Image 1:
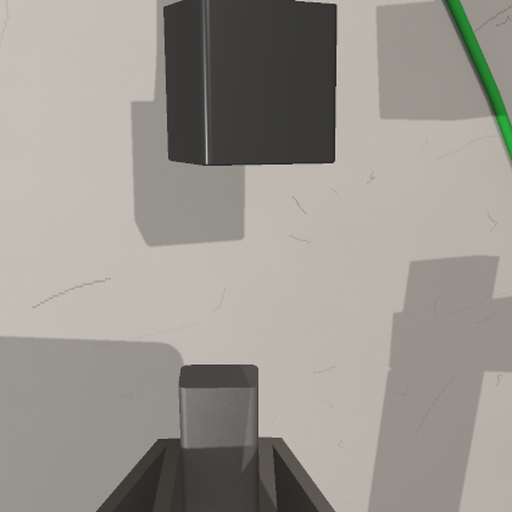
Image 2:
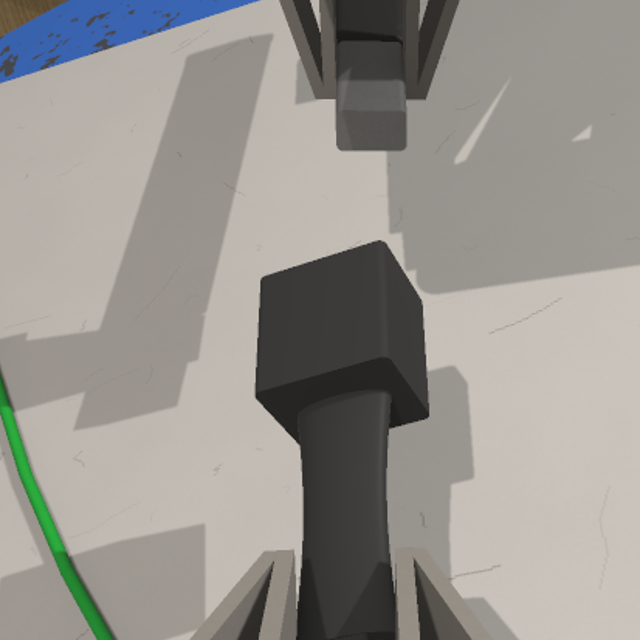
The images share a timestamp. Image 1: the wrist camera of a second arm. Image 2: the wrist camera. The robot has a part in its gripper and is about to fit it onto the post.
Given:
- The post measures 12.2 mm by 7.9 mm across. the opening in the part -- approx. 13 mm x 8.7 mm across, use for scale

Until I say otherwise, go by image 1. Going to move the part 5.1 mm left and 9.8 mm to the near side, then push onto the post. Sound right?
Not yet. Tilt the part's rear end 10 deg to the near side, pivoting on its leading end. Roll it 23 deg clockwise, as seen from its rear end. Then make that move, and guide it straight on.
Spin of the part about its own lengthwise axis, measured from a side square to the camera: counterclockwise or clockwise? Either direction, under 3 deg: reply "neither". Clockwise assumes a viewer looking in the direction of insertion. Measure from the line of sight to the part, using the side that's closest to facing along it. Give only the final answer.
Counterclockwise
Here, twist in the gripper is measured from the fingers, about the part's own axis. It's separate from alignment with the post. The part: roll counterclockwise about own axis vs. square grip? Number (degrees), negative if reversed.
23
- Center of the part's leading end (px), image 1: (250, 162)
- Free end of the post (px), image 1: (219, 375)
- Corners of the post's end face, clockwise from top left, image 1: (181, 364), (258, 364), (258, 387), (177, 388)
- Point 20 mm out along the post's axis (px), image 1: (216, 253)
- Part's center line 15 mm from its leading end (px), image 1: (249, 58)
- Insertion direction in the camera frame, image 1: [-0.03, 0.91, 0.41]
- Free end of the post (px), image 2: (371, 131)
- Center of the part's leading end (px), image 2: (343, 290)
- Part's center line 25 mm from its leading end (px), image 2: (344, 421)
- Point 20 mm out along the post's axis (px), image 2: (372, 196)
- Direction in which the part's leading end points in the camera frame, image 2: [-0.06, -0.81, 0.58]
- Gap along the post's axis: 31.2 mm
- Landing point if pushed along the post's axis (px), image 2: (344, 180)
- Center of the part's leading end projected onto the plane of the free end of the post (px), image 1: (250, 348)
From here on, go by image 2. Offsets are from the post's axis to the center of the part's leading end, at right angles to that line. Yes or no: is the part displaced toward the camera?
No
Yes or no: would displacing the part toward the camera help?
Yes
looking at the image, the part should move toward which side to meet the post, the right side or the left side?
the right side
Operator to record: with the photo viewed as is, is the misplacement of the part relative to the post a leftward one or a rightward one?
Leftward
